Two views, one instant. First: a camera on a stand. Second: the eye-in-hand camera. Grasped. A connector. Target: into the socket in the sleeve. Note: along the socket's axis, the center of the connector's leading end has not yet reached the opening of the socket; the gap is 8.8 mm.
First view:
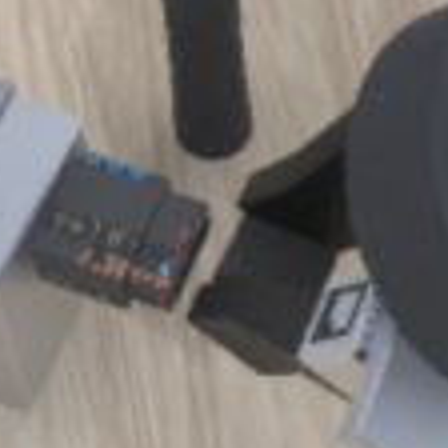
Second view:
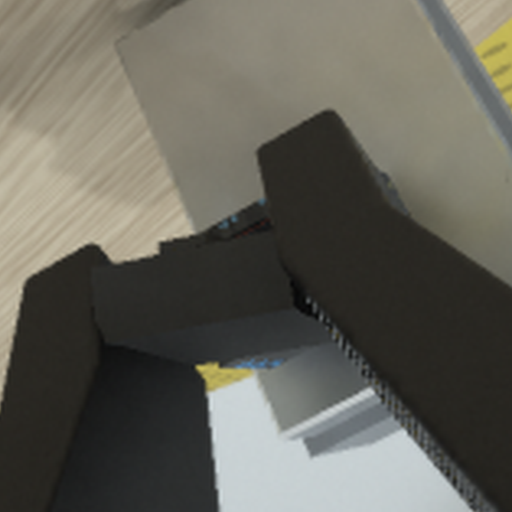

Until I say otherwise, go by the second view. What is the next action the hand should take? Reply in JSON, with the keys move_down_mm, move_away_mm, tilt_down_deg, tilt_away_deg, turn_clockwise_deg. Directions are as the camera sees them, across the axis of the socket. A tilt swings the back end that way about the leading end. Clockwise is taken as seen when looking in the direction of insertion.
{"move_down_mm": -6.9, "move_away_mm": 4.6, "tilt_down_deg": 5, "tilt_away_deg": -4, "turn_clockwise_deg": -16}
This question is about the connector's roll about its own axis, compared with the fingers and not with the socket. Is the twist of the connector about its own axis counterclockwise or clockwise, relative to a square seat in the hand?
Clockwise
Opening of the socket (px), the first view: x=191, y=258
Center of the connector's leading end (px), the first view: x=226, y=252
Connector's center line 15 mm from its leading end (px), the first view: x=290, y=277
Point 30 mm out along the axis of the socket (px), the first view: x=317, y=301
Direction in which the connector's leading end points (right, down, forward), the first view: [-0.92, -0.33, 0.20]
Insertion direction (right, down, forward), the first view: [-0.92, -0.27, 0.29]
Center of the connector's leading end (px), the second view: x=270, y=320
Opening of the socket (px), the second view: x=262, y=252
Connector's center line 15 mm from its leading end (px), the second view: x=218, y=299
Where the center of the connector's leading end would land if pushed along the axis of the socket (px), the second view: x=293, y=322
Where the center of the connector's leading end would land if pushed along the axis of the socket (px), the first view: x=188, y=239
